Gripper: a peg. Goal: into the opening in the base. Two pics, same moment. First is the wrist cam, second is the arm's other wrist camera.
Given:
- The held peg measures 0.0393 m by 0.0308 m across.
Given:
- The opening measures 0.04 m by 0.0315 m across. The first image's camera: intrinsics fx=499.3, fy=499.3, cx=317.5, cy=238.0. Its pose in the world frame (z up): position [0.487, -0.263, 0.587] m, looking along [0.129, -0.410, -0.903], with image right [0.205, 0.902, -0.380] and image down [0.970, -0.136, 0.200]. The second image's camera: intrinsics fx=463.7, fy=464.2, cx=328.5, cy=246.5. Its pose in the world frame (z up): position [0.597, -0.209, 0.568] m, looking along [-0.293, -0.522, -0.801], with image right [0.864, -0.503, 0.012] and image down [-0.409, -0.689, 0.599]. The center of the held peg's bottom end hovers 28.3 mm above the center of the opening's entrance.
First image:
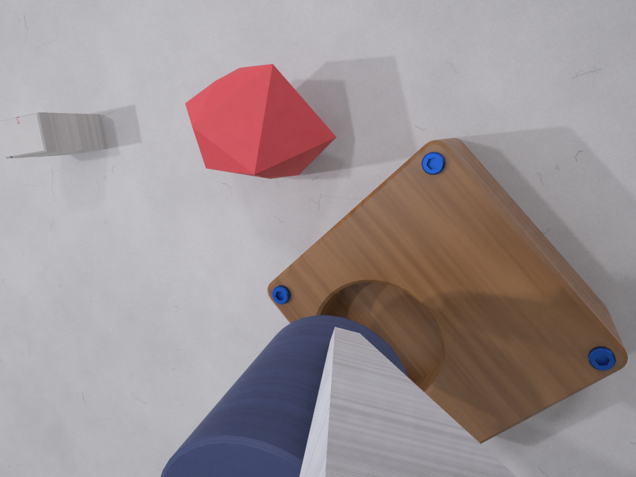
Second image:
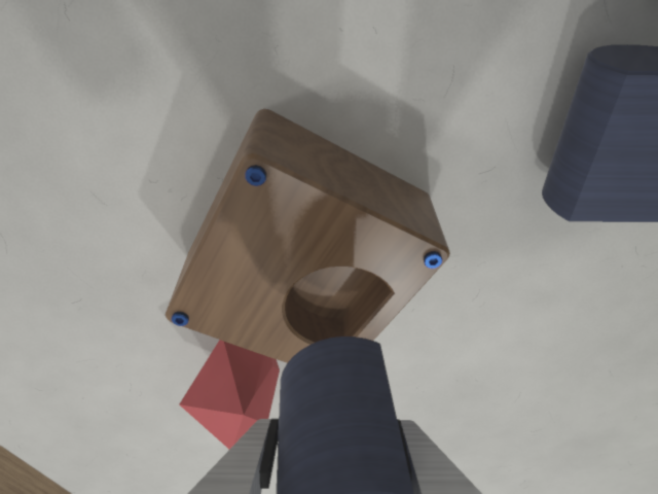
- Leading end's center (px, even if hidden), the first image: (334,384)
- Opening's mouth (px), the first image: (375,345)
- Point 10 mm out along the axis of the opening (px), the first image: (365,359)
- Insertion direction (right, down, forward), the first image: [0.38, -0.20, 0.90]
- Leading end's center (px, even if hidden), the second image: (342,381)
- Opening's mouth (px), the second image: (340,311)
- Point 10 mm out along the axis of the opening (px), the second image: (340,331)
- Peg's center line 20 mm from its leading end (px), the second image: (348,436)
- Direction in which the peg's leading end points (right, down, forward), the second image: [-0.06, -0.52, 0.85]
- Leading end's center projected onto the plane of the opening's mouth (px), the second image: (339,316)
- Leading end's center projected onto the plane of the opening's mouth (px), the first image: (366,341)

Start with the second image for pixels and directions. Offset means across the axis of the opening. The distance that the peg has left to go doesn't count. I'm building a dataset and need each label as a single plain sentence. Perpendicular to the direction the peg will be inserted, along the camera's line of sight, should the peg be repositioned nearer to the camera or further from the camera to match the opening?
It should be repositioned nearer to the camera.

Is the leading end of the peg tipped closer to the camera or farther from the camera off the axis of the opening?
Farther

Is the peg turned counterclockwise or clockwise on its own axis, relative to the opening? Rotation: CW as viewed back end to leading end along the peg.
Counterclockwise

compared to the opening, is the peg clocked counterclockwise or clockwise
counterclockwise

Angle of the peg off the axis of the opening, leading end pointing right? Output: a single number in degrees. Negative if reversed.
-3

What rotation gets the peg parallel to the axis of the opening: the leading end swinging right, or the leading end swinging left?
Right

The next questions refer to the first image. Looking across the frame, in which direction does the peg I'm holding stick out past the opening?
To the left.

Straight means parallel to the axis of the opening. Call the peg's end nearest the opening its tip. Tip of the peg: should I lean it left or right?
Right.
